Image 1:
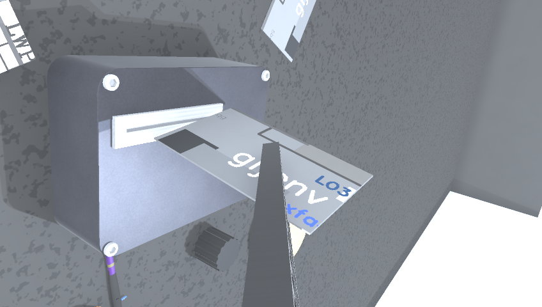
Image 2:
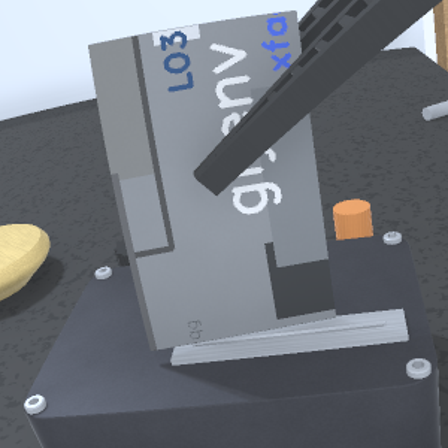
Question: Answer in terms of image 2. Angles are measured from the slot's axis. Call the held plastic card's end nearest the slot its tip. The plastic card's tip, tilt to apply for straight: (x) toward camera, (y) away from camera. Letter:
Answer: y

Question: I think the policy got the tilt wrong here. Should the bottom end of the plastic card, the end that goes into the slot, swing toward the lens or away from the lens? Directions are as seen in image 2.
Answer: away

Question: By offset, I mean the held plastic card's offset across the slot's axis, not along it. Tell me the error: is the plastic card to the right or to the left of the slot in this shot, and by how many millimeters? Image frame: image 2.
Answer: To the left, 12 millimeters

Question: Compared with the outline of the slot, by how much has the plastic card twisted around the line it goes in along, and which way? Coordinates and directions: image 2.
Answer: Anticlockwise, 10.3°.

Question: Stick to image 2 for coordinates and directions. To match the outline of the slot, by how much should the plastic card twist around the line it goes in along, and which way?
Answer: Clockwise, 10.3°.

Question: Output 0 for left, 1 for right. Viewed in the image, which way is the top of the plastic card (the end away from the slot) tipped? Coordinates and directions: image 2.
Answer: 1

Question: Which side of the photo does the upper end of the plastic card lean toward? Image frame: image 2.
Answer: The right.

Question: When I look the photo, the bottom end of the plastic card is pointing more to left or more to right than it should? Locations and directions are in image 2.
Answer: left

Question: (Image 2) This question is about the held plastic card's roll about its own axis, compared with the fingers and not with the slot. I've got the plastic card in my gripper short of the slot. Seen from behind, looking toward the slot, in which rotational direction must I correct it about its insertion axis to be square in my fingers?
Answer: Counter-clockwise
